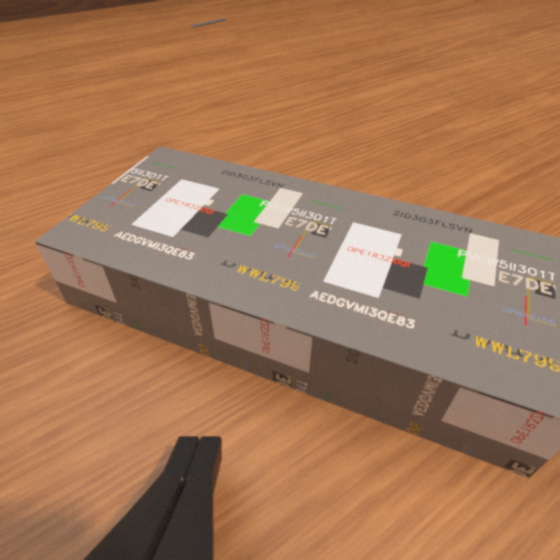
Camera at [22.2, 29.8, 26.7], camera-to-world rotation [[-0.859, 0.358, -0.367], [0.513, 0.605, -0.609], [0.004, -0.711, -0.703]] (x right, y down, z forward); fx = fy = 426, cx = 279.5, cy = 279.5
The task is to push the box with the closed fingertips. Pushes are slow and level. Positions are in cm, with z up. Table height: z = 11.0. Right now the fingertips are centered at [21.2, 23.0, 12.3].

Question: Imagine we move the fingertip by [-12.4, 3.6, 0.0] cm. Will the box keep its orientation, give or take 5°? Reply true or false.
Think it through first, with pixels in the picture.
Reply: The push goes from [200, 447] to [523, 367].
In the picture, it goes mostly right.
The center of mass is at [301, 273]. Projected to the push's height, it's at [301, 283].
The push's line passes below the center of mass.
Pushing right, below the center of mass, turns it counterclockwise.
Answer: false
